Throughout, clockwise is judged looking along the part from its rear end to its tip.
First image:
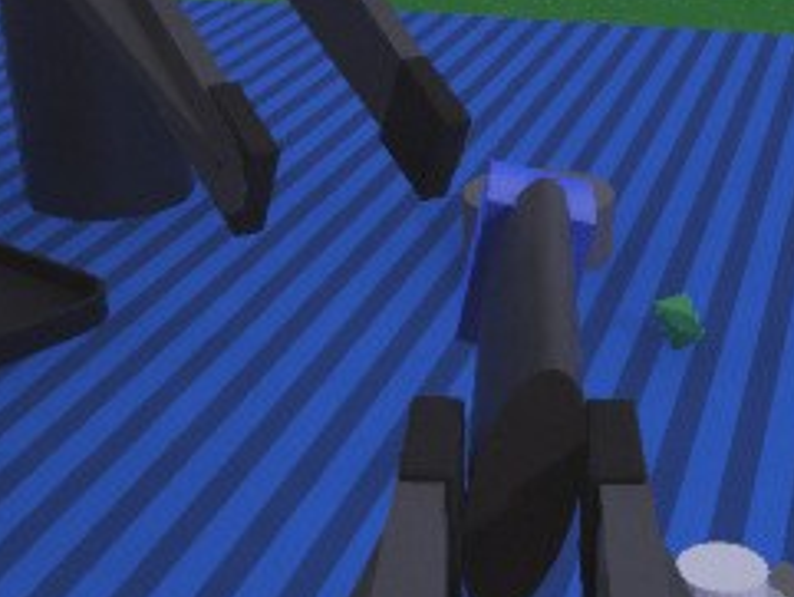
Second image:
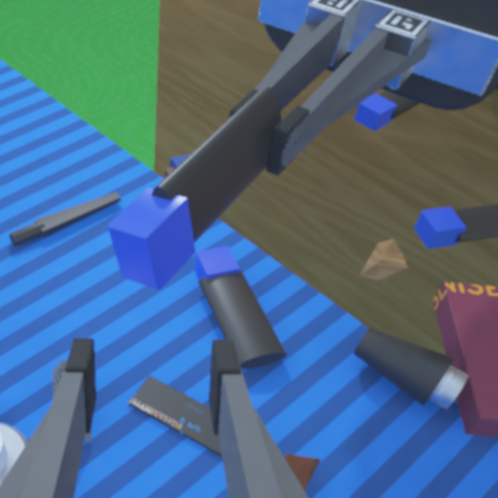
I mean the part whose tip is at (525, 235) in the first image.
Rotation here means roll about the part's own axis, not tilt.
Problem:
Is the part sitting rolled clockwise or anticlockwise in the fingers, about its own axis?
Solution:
clockwise
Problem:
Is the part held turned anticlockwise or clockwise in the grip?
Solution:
clockwise
